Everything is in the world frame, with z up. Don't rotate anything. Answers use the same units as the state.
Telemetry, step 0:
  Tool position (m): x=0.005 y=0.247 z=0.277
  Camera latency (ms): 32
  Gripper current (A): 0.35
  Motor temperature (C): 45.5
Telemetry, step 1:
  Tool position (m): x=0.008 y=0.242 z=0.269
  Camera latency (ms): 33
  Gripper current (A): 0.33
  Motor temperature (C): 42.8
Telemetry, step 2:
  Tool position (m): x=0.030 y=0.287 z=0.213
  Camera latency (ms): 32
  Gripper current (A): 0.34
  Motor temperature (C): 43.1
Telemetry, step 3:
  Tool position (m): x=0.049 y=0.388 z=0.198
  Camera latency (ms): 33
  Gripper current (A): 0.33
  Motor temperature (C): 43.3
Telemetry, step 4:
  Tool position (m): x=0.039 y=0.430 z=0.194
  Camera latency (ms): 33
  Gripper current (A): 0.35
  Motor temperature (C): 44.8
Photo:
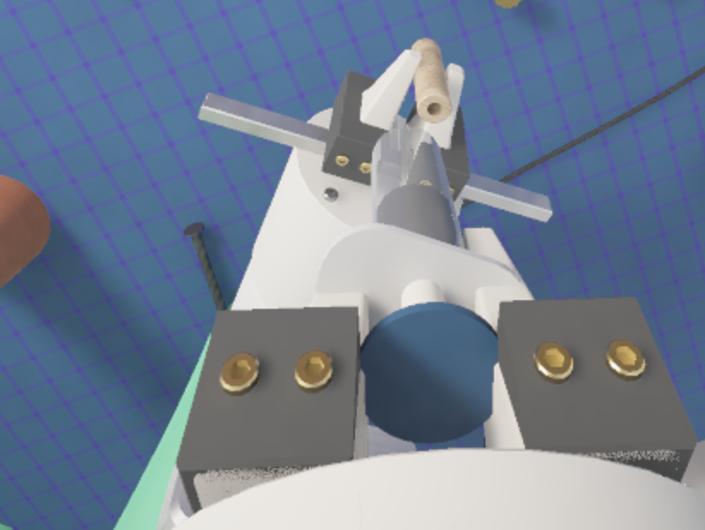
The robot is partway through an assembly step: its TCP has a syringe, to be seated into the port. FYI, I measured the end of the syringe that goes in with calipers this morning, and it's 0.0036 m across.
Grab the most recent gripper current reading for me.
0.35 A
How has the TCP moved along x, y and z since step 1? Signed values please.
x=0.031 y=0.188 z=-0.075
